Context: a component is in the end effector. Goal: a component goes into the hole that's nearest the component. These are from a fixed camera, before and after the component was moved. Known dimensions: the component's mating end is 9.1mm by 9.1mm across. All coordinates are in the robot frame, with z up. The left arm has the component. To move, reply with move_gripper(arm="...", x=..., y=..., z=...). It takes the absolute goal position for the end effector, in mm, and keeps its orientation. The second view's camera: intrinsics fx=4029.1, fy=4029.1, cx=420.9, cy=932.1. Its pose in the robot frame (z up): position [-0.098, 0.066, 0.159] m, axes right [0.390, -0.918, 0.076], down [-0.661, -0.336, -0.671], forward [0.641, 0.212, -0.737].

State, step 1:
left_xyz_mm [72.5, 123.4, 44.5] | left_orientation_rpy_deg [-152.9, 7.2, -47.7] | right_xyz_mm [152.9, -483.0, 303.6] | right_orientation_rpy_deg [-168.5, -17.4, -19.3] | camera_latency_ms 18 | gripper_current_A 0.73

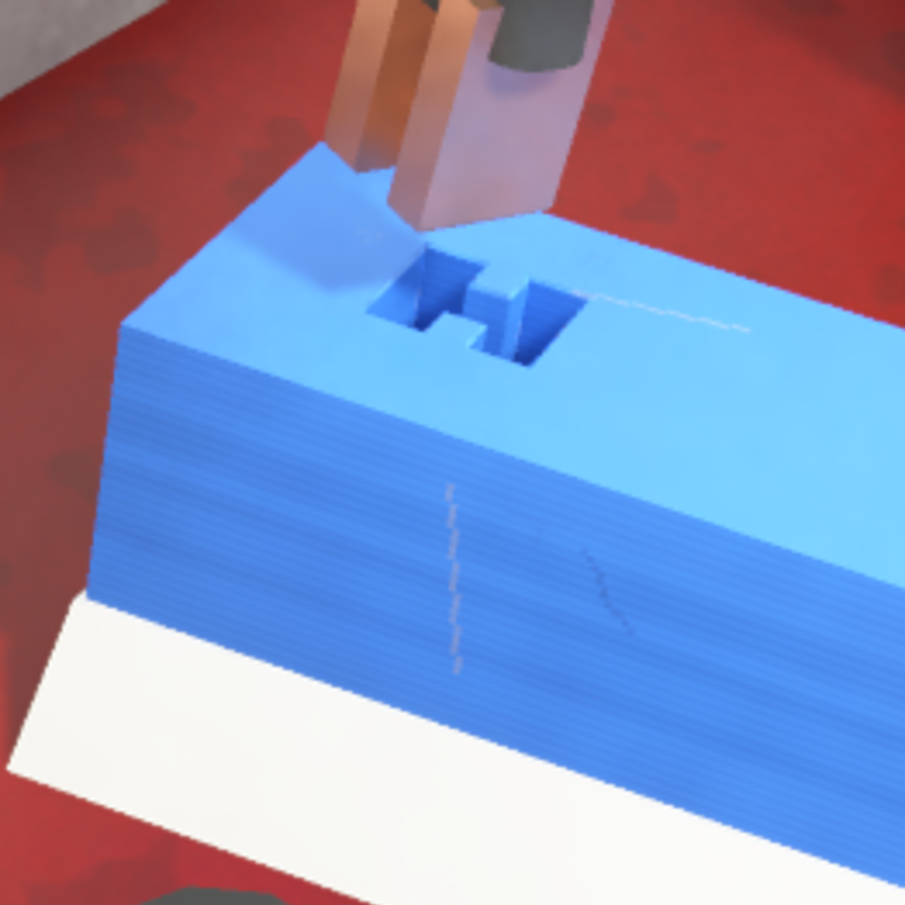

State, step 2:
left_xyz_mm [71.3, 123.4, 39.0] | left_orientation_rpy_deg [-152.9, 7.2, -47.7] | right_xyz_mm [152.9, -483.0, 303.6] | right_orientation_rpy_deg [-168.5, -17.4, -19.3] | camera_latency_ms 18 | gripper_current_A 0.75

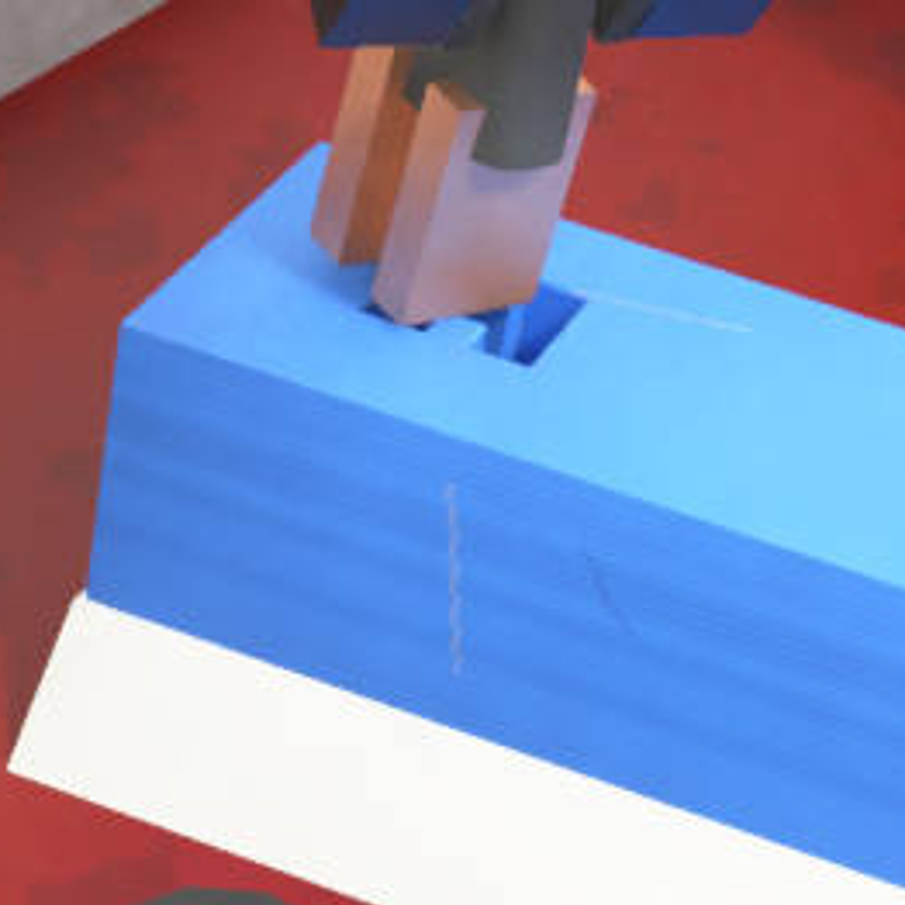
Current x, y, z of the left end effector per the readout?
[71.3, 123.4, 39.0]

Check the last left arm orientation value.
[-152.9, 7.2, -47.7]
